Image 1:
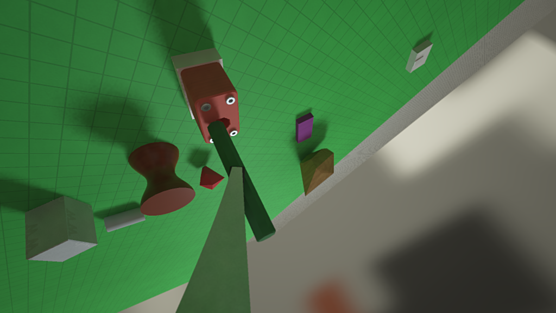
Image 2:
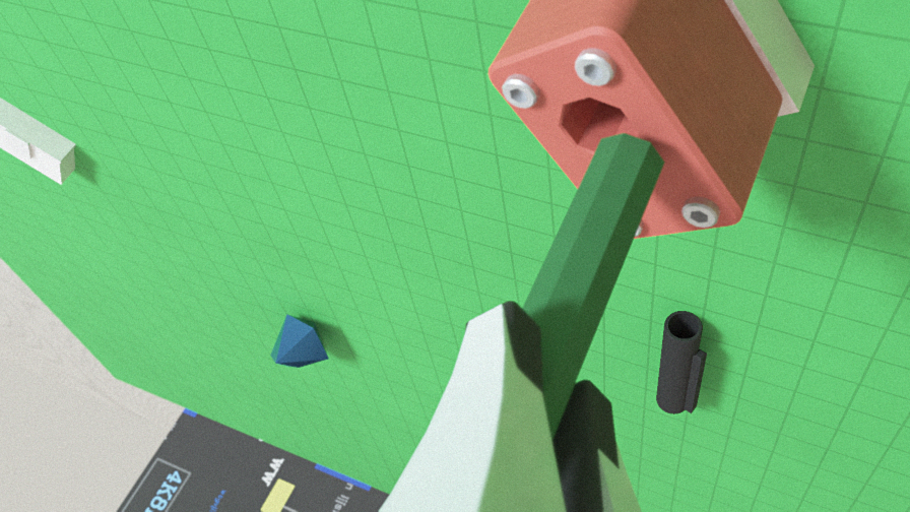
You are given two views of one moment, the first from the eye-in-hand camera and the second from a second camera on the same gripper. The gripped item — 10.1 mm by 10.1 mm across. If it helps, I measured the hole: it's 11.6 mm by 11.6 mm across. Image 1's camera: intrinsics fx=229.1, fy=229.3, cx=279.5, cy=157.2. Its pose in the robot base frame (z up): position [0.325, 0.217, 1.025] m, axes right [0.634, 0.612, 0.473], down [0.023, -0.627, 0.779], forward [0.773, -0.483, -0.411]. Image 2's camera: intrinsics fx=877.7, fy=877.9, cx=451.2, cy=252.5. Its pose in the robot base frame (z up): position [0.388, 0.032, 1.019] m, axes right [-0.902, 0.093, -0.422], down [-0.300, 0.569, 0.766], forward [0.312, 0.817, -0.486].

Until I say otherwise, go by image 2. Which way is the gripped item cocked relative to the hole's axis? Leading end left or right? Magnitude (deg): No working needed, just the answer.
1° left

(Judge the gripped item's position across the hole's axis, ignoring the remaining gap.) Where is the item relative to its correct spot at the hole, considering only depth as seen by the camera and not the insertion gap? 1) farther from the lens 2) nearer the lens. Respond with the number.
2

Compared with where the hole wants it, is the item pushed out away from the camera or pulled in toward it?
Pulled in
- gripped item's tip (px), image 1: (215, 125)
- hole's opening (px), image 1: (221, 124)
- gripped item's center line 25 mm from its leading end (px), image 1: (229, 157)
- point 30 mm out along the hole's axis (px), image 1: (239, 160)
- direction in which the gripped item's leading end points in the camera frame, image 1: [-0.46, -0.79, 0.42]
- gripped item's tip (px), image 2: (631, 156)
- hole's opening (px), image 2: (597, 129)
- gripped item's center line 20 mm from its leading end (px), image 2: (587, 256)
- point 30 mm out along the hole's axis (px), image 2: (523, 279)
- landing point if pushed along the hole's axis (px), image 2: (637, 142)
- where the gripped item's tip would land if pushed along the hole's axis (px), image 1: (213, 122)

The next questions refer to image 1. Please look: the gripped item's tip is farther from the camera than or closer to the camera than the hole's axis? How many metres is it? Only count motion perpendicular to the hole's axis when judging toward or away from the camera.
0.0051 m closer

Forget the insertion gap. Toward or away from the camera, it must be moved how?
Away from the camera
